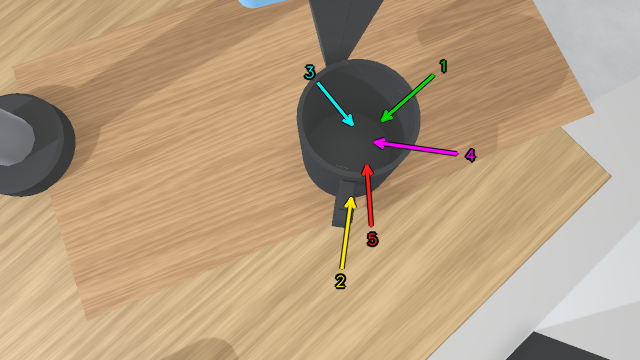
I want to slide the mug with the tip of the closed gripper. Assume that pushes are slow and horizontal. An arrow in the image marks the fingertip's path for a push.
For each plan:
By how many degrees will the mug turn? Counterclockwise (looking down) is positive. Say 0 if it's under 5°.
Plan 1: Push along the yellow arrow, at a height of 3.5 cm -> 0
